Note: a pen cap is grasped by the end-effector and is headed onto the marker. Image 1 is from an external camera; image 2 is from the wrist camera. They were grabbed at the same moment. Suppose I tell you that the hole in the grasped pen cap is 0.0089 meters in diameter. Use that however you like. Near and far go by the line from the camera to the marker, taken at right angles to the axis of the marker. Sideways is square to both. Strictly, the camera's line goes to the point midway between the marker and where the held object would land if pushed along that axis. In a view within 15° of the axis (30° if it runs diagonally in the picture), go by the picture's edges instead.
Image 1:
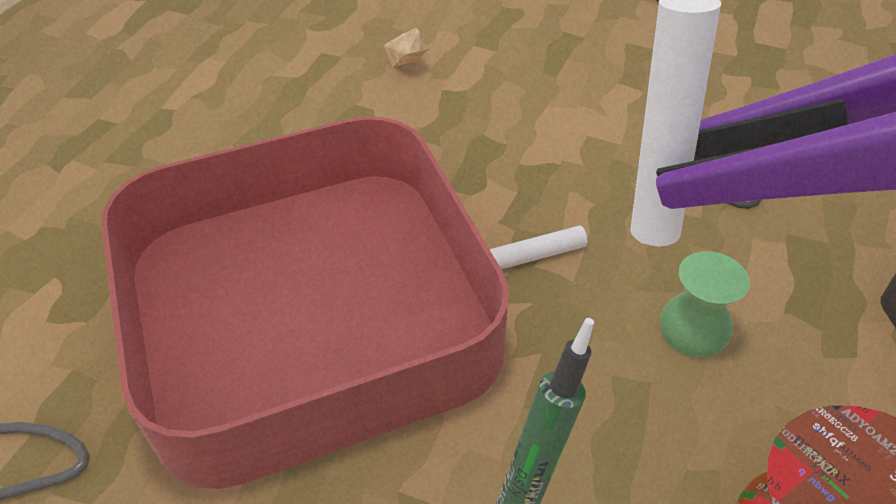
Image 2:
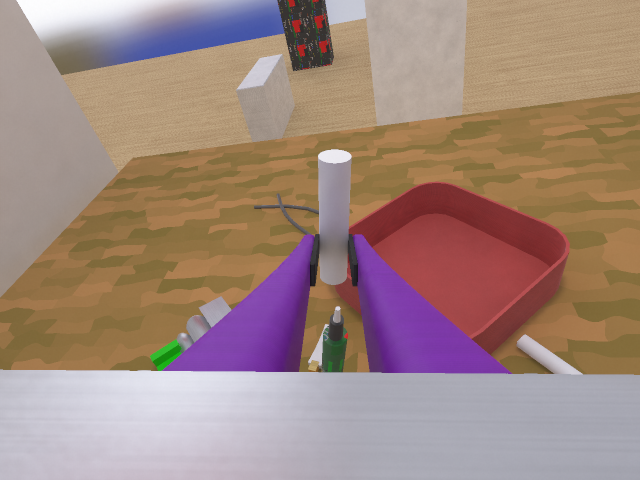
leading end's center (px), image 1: x=655, y=232
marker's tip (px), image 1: x=589, y=321
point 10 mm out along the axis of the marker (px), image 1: x=600, y=293
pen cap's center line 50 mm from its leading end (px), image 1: x=686, y=24
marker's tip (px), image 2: x=337, y=308
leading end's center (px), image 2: x=333, y=276
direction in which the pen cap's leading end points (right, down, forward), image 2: [0.01, 0.81, 0.58]
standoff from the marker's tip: 34.9 mm
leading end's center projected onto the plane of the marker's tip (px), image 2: x=330, y=318
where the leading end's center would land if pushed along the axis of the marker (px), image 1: x=610, y=337
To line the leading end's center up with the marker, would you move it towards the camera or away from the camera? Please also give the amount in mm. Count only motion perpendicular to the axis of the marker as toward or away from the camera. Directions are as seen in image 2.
away, 6.4 mm
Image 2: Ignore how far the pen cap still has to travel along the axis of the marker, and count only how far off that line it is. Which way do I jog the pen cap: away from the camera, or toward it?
away
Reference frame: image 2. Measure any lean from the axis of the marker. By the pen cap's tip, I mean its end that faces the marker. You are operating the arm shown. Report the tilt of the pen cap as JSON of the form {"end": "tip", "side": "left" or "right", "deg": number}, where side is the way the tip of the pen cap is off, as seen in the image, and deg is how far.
{"end": "tip", "side": "right", "deg": 3}
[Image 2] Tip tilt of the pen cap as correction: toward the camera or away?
As correction, the tip should be tilted 12° away from the camera.
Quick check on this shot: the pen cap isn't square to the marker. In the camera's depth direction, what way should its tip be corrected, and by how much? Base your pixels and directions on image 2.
Away from the camera, 12°
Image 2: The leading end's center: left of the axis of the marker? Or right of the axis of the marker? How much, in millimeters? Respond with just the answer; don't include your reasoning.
left, 3.2 mm
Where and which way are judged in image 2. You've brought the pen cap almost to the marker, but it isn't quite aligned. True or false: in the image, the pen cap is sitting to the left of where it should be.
True
